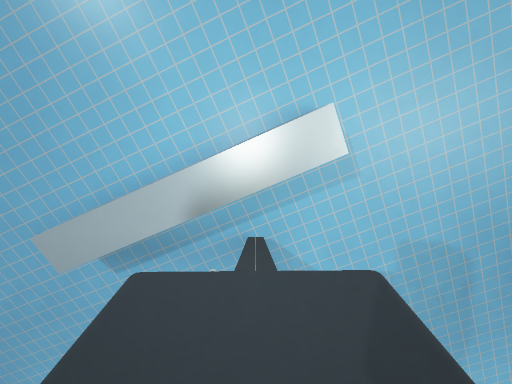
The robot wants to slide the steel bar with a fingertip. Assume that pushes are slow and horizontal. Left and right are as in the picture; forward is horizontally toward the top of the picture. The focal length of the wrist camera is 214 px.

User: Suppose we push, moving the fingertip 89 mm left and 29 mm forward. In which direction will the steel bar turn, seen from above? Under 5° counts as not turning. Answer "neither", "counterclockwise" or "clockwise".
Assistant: clockwise

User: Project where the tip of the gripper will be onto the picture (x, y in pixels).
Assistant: (106, 205)

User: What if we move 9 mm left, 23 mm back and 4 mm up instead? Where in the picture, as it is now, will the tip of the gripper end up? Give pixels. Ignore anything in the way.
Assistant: (242, 282)
